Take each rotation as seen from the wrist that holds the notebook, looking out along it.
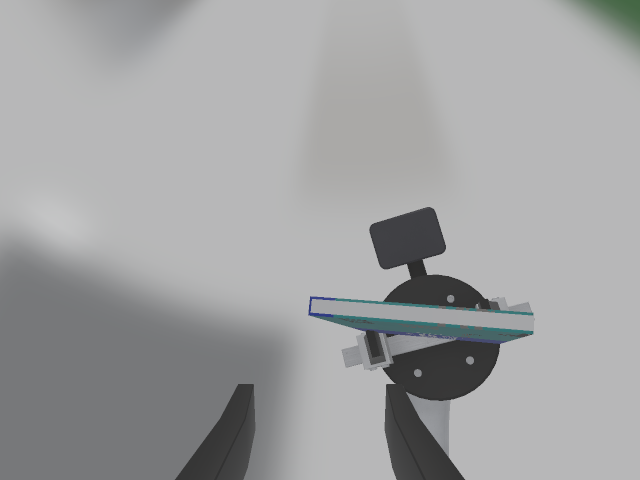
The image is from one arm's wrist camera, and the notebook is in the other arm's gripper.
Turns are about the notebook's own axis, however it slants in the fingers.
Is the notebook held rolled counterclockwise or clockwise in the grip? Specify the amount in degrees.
Counterclockwise, 19.5 degrees
